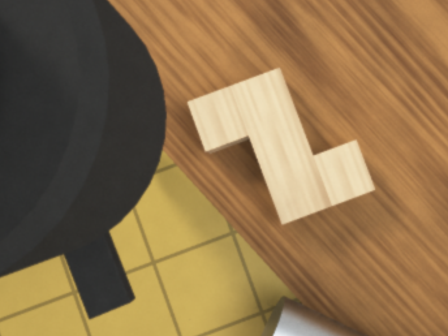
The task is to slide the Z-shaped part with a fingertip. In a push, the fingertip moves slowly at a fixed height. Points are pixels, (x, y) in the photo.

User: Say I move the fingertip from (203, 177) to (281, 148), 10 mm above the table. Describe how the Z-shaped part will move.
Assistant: It slides along with almost no turn.

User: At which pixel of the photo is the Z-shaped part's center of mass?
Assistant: (280, 146)
